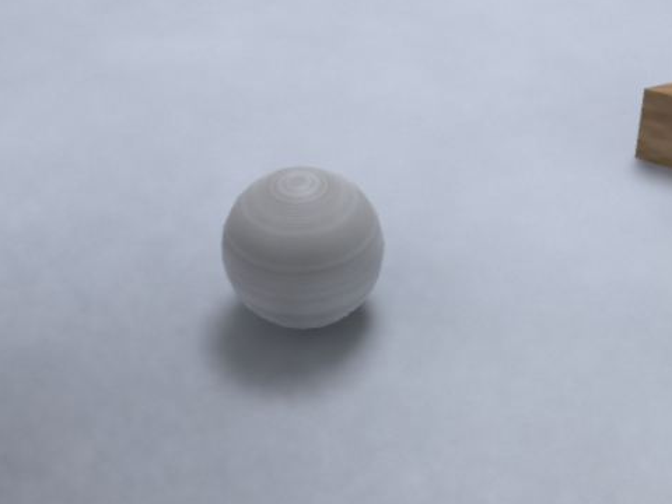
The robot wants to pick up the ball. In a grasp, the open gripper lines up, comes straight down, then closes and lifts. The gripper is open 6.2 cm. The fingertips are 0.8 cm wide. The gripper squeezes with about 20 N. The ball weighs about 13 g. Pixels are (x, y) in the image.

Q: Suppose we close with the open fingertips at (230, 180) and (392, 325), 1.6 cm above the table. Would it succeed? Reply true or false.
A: true
